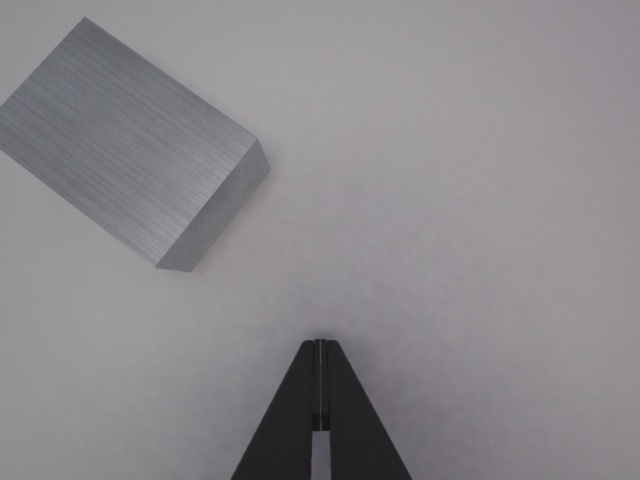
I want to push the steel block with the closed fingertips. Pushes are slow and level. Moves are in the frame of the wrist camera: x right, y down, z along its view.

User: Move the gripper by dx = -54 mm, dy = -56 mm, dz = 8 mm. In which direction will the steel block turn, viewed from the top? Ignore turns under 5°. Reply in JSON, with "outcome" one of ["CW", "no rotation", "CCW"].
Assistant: {"outcome": "no rotation"}

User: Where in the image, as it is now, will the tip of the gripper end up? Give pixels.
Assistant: [169, 182]

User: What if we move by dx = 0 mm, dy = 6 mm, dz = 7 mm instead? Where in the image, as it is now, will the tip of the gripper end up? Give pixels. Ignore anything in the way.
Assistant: [320, 355]
